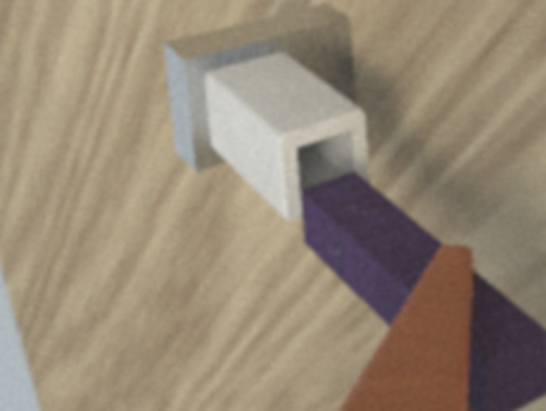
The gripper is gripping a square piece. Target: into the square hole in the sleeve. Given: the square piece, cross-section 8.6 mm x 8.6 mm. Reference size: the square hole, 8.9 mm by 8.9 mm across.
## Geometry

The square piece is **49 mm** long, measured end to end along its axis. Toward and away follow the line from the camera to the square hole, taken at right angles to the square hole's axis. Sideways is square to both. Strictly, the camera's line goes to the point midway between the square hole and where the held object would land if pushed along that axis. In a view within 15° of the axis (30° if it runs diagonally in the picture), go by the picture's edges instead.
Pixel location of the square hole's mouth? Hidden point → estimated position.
(326, 165)
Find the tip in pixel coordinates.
(329, 206)
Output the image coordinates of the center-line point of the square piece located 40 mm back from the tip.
(476, 339)
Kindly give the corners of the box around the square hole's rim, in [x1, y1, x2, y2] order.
[296, 129, 356, 202]
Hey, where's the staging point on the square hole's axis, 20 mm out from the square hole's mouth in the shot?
(390, 219)
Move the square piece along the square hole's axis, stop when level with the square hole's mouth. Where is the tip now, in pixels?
(316, 194)
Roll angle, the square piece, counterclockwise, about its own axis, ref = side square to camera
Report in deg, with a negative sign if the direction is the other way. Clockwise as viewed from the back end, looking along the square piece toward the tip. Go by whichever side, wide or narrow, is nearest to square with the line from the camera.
-35.3
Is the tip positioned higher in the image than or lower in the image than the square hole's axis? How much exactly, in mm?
Lower, 4 mm
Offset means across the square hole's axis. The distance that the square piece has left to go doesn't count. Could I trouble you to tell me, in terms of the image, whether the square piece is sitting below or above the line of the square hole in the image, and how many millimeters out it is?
Below, 4 mm
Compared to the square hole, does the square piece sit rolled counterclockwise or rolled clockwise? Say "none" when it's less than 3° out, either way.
none
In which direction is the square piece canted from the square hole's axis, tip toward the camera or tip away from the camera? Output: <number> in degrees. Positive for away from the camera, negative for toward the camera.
-0.7
